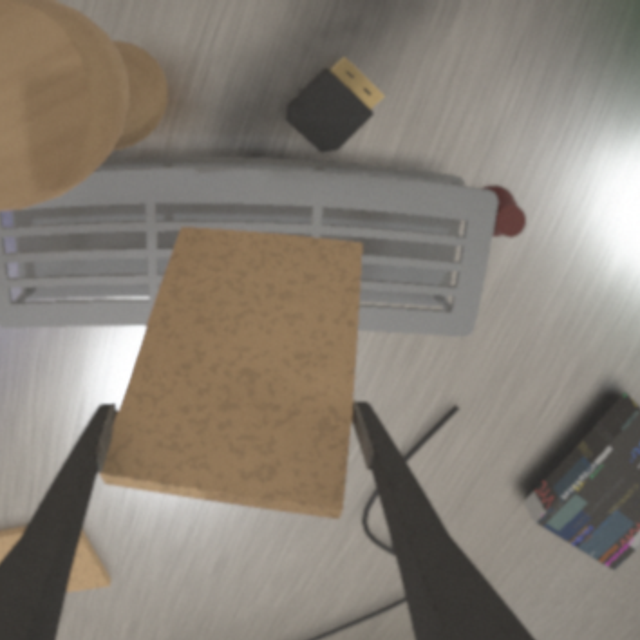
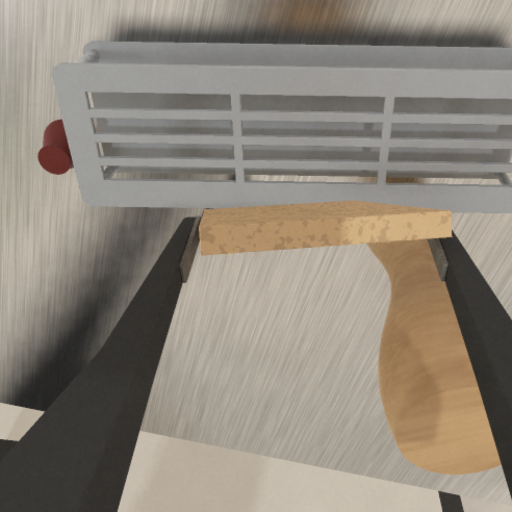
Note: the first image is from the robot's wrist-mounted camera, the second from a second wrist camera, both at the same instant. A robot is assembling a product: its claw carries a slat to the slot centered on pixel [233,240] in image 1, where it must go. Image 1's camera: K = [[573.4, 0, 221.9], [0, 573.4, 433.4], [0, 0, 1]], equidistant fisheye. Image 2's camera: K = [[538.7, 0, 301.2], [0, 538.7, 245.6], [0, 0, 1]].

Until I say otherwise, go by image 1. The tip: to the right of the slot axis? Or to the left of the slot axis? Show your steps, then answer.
Tip at [270, 239], slot at [233, 240]
Gap along the axis ≈ 36.3 mm
Pushed straight in, it lands at [264, 217]
Its miss has a component of 31.0 px to the right
Scale that way ≈ 2.51 px/mm
Offset = 31.0 / 2.51 = 12.4 mm
Answer: right

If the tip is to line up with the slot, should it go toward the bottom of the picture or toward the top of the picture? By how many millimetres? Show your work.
Tip at [270, 239], slot at [233, 240]
Gap along the axis ≈ 36.3 mm
Pushed straight in, it lands at [264, 217]
Its miss has a component of 23.3 px toward the top of the picture
Scale that way ≈ 2.4 px/mm
Offset = 23.3 / 2.4 = 9.7 mm
Answer: down, 9.7 mm

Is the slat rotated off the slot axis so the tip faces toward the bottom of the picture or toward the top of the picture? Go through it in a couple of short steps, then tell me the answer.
Tip at [270, 239]
50 mm back along its center line: [247, 355]
If it were straight, that would be at [283, 287]
The difference has a component of 77.1 px toward the bottom of the picture
At about 3.4 px/mm, that's 77.1 / 3.4 = 22.7 mm
Its rear end leans asin(22.7 / 50) = 27° that way, so its tip points toward the top of the picture
Answer: up

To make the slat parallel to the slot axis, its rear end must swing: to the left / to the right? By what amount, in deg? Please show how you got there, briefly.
Tip at [270, 239]
50 mm back along its center line: [247, 355]
If it were straight, that would be at [283, 287]
The difference has a component of 32.2 px to the left
At about 3.7 px/mm, that's 32.2 / 3.7 = 8.7 mm
Its rear end leans asin(8.7 / 50) = 10° that way, so its tip points to the right
Answer: right, 10°

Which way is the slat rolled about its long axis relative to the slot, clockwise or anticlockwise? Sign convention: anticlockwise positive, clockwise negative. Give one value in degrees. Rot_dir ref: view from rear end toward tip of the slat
2

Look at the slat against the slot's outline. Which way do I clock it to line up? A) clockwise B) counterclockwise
A
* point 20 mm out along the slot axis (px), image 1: [233, 253]
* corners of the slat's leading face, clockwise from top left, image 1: [181, 226], [362, 242], [360, 256], [183, 240]
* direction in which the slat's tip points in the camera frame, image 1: [0.19, -0.86, 0.47]
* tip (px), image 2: [281, 212]
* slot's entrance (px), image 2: [311, 154]
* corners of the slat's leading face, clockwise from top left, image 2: [204, 209], [353, 200], [354, 215], [205, 225]
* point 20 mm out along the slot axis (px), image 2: [311, 173]
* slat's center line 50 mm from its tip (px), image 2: [300, 220]
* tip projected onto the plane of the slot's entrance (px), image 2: [284, 173]

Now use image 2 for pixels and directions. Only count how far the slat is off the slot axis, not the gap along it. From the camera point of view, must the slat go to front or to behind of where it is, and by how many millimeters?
To front, 10.3 mm
